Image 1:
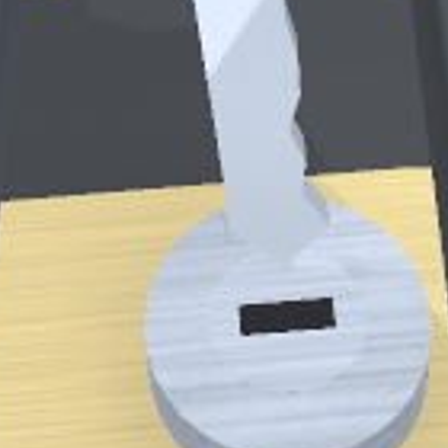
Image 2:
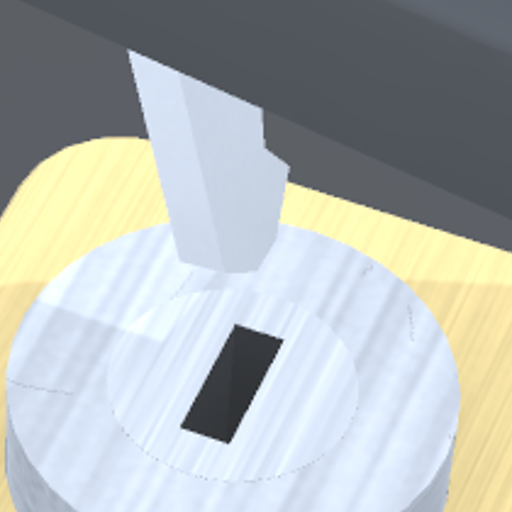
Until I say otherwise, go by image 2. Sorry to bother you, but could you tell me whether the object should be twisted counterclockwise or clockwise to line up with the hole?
Counterclockwise
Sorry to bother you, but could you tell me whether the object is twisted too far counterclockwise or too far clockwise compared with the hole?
Clockwise
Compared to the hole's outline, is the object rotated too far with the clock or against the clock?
with
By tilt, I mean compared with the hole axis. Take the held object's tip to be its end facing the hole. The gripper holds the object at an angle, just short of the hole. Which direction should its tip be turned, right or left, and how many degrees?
Left, 12 degrees
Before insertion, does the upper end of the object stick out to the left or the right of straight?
left
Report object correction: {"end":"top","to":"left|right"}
{"end":"top","to":"right"}
